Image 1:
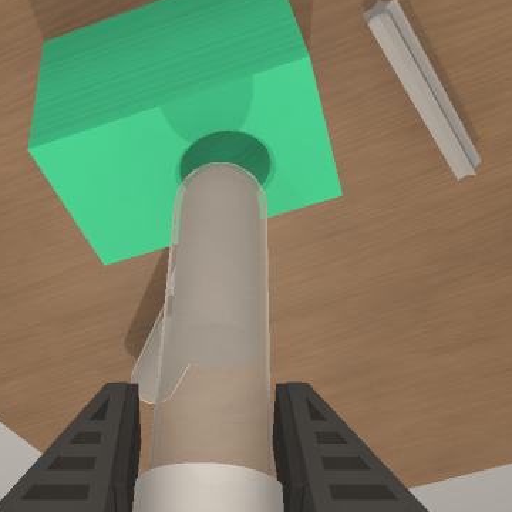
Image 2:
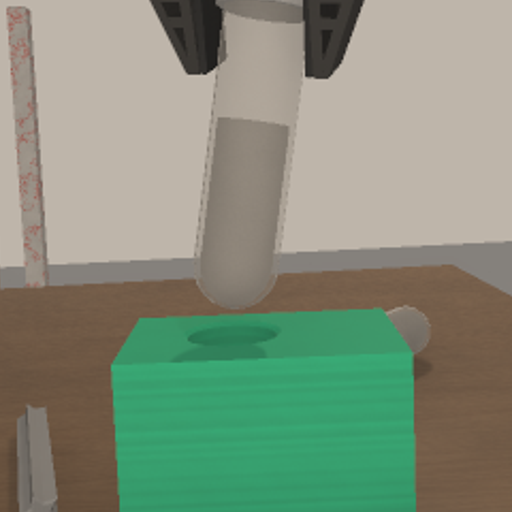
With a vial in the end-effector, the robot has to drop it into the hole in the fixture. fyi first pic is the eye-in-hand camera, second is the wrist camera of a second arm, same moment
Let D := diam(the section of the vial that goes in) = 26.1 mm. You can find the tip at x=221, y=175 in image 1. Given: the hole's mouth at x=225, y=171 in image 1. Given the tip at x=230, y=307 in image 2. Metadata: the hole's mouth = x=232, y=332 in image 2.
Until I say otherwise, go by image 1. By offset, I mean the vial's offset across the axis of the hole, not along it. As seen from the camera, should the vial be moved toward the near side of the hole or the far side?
far
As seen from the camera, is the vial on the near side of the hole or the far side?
near
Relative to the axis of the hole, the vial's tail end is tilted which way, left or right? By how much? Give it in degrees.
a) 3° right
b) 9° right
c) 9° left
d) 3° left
c
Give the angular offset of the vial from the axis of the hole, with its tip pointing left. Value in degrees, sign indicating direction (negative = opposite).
-9
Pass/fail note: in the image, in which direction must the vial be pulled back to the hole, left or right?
Right
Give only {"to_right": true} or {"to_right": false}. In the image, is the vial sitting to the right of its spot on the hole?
{"to_right": false}
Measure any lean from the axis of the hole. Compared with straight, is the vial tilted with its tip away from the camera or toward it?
It's tilted with its tip toward the camera.
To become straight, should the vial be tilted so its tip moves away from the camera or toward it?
It should be tilted so its tip moves away from the camera.
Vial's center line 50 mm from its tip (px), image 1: x=215, y=322
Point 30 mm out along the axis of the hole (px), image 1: x=237, y=240
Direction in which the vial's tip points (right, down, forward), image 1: [0.05, -0.79, 0.62]
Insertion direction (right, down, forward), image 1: [-0.09, -0.71, 0.70]
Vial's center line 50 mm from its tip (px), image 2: x=250, y=145
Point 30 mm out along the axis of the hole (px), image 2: x=228, y=238
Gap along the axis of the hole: 0.010 m
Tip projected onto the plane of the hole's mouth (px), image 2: x=232, y=338
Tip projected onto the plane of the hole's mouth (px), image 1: x=218, y=154
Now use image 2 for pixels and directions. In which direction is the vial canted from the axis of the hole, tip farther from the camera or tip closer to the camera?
Closer
